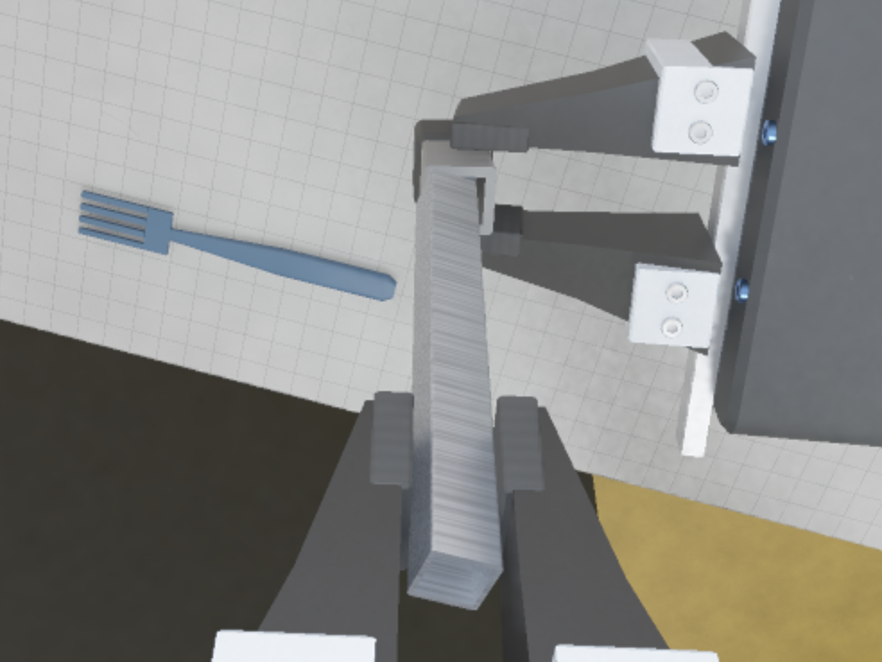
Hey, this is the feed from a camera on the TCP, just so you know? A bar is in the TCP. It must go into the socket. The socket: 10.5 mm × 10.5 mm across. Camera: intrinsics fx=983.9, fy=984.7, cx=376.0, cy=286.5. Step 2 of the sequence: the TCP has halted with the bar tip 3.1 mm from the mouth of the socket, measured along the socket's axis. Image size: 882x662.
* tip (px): (445, 194)
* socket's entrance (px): (459, 201)
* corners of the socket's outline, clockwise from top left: (435, 176), (485, 177), (482, 225), (433, 224)
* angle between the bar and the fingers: 5 degrees
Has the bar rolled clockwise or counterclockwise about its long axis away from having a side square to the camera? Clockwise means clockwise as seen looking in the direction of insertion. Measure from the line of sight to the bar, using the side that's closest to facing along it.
clockwise
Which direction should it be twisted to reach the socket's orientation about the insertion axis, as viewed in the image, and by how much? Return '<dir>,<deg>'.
counterclockwise,18
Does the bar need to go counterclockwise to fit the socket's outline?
Yes
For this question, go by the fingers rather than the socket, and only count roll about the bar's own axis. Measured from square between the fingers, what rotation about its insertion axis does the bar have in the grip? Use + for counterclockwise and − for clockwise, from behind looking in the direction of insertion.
-18°
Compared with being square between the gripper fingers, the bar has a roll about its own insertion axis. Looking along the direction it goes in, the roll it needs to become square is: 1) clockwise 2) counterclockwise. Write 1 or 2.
2
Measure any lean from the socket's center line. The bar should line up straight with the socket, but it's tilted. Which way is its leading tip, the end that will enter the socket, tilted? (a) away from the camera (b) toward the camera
b
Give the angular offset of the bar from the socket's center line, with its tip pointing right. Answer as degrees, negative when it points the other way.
5
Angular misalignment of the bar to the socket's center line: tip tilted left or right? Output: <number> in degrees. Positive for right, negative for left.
5
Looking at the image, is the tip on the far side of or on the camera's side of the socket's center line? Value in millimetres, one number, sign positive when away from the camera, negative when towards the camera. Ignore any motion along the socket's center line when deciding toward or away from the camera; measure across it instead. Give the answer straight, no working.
-3
